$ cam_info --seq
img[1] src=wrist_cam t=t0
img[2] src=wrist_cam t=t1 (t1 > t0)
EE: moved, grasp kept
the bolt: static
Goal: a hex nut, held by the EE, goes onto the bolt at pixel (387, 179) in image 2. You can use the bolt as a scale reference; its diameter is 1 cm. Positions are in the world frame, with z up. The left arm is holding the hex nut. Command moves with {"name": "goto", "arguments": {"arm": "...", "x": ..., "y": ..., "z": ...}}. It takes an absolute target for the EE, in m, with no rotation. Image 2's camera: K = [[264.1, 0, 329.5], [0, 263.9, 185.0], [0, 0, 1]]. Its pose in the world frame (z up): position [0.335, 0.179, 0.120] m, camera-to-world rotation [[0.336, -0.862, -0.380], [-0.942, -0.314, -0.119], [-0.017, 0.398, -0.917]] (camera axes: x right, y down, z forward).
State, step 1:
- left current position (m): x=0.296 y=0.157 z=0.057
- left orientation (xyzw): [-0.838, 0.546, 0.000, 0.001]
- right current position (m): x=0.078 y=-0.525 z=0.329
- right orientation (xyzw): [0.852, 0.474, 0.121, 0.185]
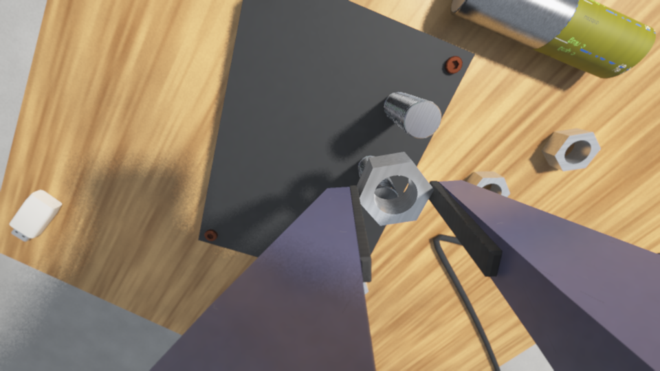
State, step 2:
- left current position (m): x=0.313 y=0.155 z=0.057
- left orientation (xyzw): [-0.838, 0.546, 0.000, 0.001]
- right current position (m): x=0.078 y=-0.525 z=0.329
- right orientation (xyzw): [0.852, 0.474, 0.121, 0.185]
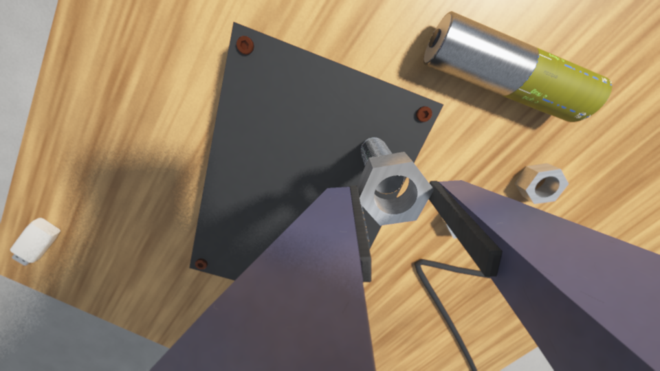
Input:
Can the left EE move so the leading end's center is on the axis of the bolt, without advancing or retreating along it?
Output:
{"name": "goto", "arguments": {"arm": "left", "x": 0.313, "y": 0.155, "z": 0.057}}

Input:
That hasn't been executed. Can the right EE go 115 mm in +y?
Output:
{"name": "goto", "arguments": {"arm": "right", "x": 0.078, "y": -0.410, "z": 0.329}}
